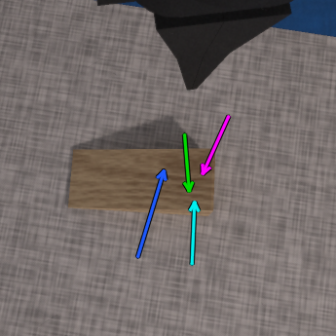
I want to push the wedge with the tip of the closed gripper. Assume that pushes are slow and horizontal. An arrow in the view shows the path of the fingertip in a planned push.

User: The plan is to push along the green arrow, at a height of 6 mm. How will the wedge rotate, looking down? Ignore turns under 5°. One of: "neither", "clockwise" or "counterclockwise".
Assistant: clockwise
